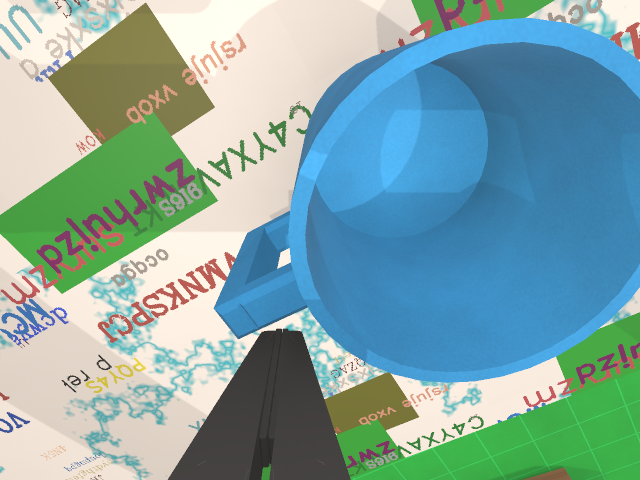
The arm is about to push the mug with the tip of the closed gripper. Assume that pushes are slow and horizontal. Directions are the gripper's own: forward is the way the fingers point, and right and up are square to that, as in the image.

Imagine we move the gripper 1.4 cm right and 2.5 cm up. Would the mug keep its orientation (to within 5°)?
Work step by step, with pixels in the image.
The push goes from [283, 341] to [335, 264].
In the image, it goes mostly up.
The center of mass is at [402, 186]. Projected to the push's height, it's at [431, 225].
The push's line passes left of the center of mass.
Pushing up, left of the center of mass, turns it clockwise.
Answer: No

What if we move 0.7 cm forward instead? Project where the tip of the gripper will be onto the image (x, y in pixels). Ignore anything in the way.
[284, 326]

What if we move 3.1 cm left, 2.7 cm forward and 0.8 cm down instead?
[205, 310]

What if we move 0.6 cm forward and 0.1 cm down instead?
[284, 331]

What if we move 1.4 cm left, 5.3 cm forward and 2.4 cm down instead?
[264, 305]

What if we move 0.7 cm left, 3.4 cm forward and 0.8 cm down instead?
[273, 299]

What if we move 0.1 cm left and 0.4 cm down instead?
[280, 351]
